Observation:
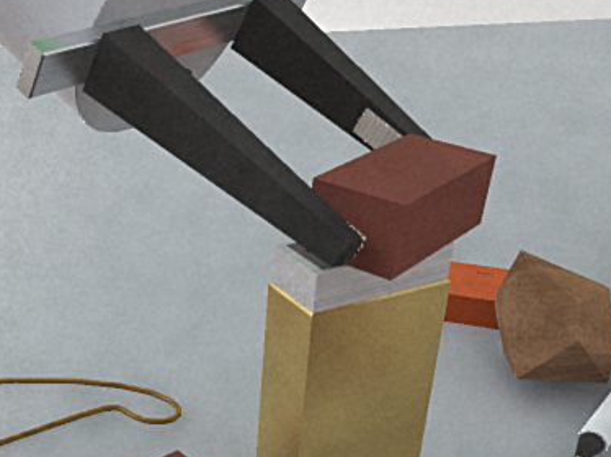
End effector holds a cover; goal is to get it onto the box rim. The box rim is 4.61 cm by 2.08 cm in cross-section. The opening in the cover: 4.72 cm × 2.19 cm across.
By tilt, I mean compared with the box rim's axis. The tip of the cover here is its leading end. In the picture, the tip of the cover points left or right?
left

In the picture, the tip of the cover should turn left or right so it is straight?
right

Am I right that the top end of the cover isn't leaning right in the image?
No

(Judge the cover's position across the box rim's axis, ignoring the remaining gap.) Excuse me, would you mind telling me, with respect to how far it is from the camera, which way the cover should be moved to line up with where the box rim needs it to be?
Farther from the camera

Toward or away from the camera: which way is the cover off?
Toward the camera

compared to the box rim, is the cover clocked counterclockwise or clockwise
counterclockwise

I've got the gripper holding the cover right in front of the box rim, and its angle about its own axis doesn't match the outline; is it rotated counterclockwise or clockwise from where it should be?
It's rotated 23° counterclockwise from where it should be.

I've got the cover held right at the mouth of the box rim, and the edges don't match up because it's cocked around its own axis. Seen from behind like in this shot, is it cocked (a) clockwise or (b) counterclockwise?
b

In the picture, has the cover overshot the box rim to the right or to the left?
It has overshot to the right.

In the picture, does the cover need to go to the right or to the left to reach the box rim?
It needs to go to the left.
